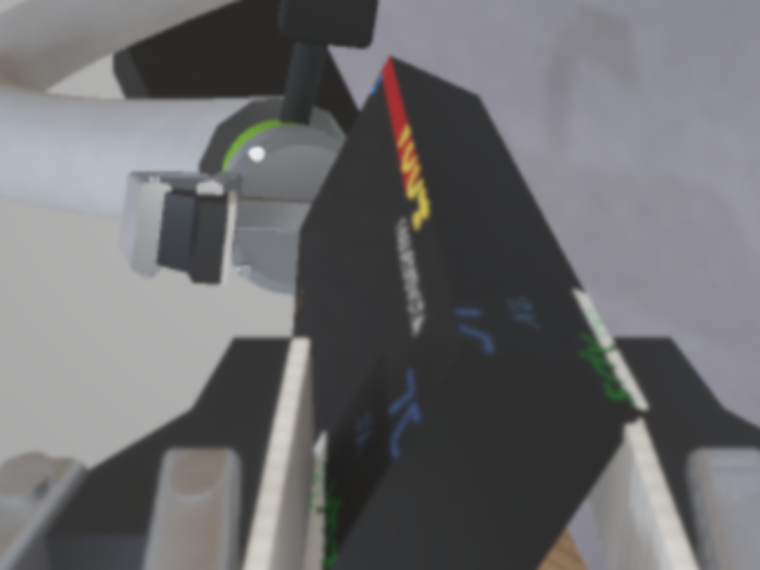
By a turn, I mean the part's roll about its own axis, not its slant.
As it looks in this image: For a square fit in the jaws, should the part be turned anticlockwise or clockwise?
Anticlockwise
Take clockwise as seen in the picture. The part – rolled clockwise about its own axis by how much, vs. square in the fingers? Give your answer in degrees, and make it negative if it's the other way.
27
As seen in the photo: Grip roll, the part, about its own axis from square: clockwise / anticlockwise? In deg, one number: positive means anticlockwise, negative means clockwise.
-27
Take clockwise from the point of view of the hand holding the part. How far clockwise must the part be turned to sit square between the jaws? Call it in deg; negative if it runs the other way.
-27
